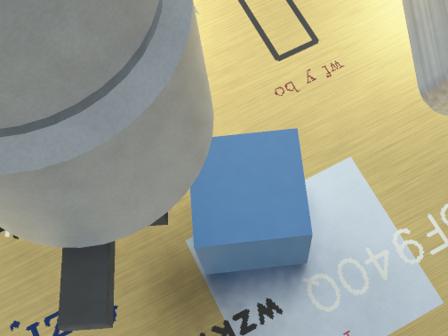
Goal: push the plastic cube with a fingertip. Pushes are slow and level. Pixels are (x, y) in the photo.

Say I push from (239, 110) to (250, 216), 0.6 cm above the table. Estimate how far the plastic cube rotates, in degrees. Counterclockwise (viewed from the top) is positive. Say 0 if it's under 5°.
0
